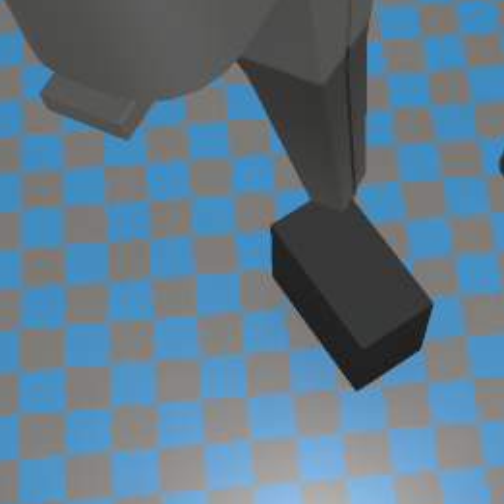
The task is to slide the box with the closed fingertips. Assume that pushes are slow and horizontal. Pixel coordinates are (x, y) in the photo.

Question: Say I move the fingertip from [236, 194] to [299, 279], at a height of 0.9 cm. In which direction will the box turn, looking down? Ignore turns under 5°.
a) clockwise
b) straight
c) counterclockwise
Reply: c
